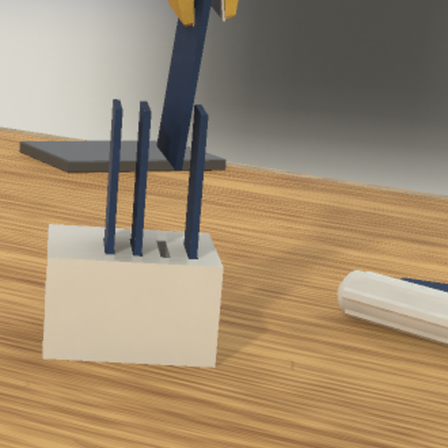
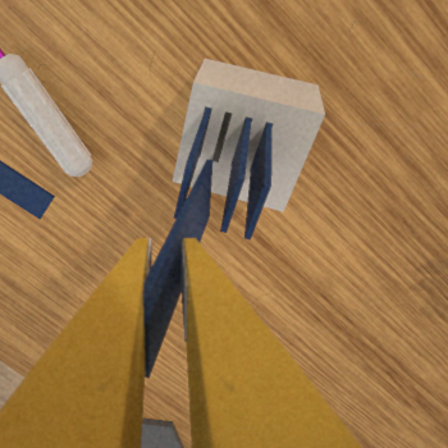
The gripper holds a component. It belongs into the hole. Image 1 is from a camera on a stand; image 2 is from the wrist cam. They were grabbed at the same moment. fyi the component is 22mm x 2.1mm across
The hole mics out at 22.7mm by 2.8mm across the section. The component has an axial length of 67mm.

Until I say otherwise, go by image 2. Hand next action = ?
Swing the component's rear end 5 deg right and 7 deg away from the camera, pivoting on its tip. Roll it 11 deg clockwise, as seen from its rear end. Shift the component 6.8 mm towards the camera. Then guide it straight in.
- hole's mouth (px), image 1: (163, 249)
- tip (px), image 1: (168, 158)
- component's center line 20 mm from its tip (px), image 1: (180, 89)
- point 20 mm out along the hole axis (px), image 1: (168, 179)
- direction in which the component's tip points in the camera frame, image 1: [-0.16, 0.90, 0.41]
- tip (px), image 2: (208, 188)
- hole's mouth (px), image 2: (221, 138)
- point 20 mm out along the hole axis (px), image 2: (215, 165)
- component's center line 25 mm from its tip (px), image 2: (191, 226)
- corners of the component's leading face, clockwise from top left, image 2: (207, 158), (213, 159), (209, 215), (204, 215)
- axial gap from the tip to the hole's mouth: 24.8 mm
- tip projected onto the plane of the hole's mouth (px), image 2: (217, 152)
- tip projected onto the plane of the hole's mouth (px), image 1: (162, 244)

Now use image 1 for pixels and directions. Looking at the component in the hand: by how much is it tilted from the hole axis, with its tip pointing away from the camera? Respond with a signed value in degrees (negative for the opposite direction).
7
